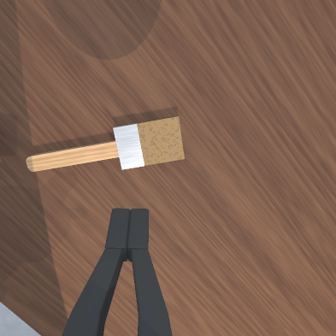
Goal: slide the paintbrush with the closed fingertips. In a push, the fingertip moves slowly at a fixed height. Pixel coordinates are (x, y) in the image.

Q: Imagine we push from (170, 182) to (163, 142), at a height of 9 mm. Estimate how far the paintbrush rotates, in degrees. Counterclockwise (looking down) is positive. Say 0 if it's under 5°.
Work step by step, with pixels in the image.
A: In the image, it goes mostly up.
The center of mass is at (119, 148).
The push's line passes right of the center of mass.
Pushing up, right of the center of mass, turns it counterclockwise.
Answer: 16
